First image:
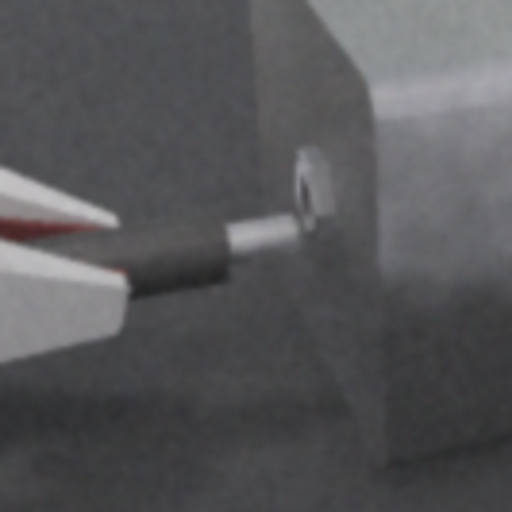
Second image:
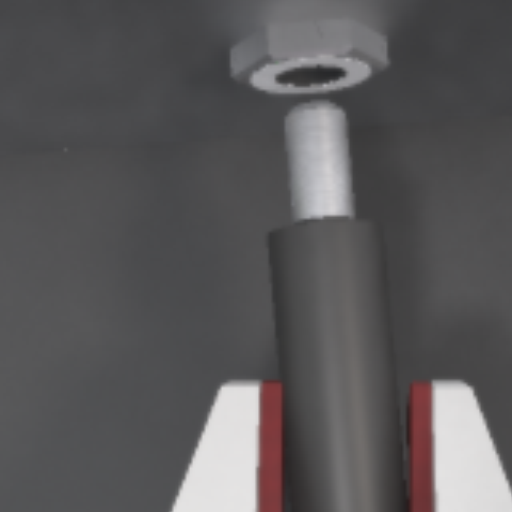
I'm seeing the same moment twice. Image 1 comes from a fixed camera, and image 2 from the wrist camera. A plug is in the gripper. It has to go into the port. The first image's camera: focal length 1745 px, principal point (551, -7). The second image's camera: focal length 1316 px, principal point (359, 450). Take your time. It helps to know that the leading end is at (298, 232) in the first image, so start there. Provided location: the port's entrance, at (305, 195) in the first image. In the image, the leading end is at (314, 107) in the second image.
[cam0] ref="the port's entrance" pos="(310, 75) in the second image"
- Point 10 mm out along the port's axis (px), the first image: (235, 207)
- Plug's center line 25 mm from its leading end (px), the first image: (120, 263)
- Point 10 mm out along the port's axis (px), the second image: (321, 193)
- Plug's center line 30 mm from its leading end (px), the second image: (343, 444)
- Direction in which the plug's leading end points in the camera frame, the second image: [-0.09, -1.00, 0.00]
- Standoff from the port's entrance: 1 mm
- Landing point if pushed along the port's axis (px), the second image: (313, 93)
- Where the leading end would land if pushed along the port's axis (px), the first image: (307, 231)
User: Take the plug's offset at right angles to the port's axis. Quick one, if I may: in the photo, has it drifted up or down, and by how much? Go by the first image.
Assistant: Down, 5 mm
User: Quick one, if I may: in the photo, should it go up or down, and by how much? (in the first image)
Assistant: Up, 5 mm
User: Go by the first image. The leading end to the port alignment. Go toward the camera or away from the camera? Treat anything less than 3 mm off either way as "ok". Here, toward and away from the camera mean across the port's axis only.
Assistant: ok
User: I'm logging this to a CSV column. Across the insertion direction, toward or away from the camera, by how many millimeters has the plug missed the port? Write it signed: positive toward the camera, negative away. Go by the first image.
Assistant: -2
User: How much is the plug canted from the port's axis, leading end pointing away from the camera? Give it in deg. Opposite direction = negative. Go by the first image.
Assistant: 0
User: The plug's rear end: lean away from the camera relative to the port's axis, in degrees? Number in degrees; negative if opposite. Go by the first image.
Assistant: 0
